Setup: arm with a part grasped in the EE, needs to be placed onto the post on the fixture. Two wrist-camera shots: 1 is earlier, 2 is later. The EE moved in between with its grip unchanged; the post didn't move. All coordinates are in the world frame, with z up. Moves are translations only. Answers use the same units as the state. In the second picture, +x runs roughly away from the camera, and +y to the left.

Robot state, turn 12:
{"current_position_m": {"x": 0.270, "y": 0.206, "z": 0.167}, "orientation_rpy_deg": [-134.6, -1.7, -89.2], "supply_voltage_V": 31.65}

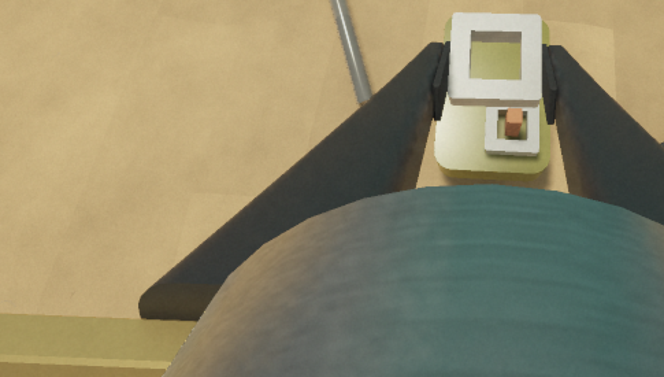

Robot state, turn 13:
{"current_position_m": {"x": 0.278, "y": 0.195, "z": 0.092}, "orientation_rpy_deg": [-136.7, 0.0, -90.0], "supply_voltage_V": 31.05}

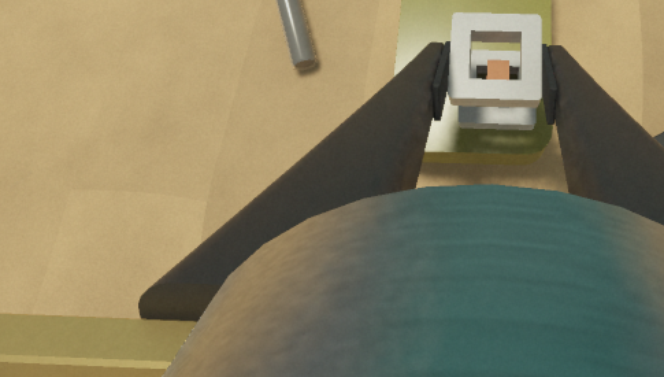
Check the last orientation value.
[-136.7, 0.0, -90.0]
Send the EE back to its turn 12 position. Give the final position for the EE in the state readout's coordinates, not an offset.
{"x": 0.270, "y": 0.206, "z": 0.167}
